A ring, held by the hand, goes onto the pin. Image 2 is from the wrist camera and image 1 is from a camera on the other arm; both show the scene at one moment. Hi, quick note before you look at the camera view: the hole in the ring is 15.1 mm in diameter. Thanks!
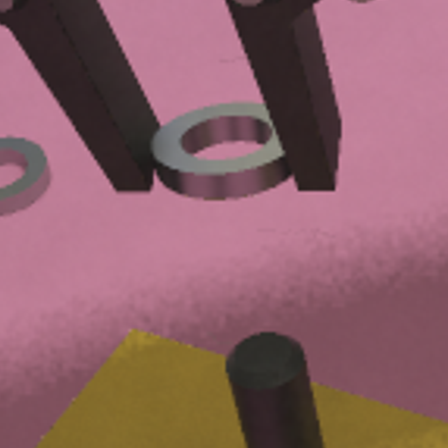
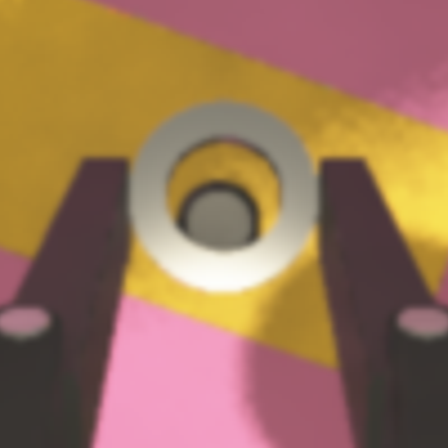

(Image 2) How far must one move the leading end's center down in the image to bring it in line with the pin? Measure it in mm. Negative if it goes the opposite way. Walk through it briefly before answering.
Leading end at (223, 199), pin at (219, 223)
Gap along the axis ≈ 38.0 mm
Pushed straight on, it lands at (222, 197)
Its miss has a component of 26.7 px up in the image
Scale that way ≈ 6.08 px/mm
Offset = 26.7 / 6.08 = 4.4 mm
Answer: 4.4
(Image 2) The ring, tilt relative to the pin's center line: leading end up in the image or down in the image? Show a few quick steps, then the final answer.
Leading end at (223, 199)
10 mm back along its center line: (224, 186)
If it were straight, that would be at (224, 200)
The difference has a component of 14.1 px up in the image
At about 8.14 px/mm, that's 14.1 / 8.14 = 1.7 mm
Its tail end leans asin(1.7 / 10) = 10° that way, so its leading end points down in the image
Answer: Down
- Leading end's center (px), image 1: (230, 163)
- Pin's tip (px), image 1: (263, 352)
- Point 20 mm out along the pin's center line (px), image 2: (219, 228)
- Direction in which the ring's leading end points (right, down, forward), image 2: [-0.01, 0.14, 0.99]
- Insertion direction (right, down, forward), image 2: [-0.01, -0.03, 1.00]
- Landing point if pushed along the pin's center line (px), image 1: (270, 335)
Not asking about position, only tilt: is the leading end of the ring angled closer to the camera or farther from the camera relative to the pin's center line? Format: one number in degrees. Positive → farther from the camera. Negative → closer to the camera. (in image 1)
-9
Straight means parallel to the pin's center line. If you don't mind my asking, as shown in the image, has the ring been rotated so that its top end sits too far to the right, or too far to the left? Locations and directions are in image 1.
Its top end sits 3° too far to the right.
